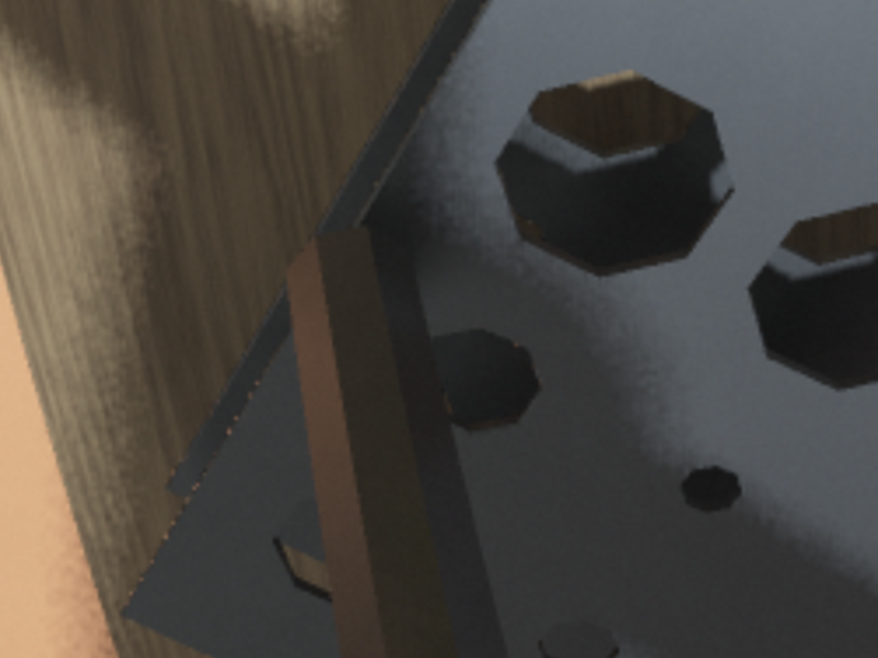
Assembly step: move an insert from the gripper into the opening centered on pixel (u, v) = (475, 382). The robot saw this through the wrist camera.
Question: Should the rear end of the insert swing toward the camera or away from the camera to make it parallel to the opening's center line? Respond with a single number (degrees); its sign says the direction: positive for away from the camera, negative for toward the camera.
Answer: -2

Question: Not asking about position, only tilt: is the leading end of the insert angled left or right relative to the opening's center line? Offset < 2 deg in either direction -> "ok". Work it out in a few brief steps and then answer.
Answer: Leading end at (351, 279)
30 mm back along its center line: (391, 490)
If it were straight, that would be at (301, 471)
The difference has a component of 91.8 px right
At about 11.8 px/mm, that's 91.8 / 11.8 = 7.8 mm
Its rear end leans asin(7.8 / 30) = 15° that way, so its leading end points left
Final answer: left

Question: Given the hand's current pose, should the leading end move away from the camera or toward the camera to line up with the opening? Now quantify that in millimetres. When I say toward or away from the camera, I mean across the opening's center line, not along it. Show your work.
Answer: Leading end at (351, 279), opening at (475, 382)
Gap along the axis ≈ 2.9 mm
Pushed straight in, it lands at (355, 263)
Its miss has a component of 93.6 px toward the camera
Scale that way ≈ 7.91 px/mm
Offset = 93.6 / 7.91 = 11.8 mm
Final answer: 11.8 mm away
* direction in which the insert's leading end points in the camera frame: [-0.18, -0.43, 0.88]
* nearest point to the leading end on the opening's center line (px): (473, 399)
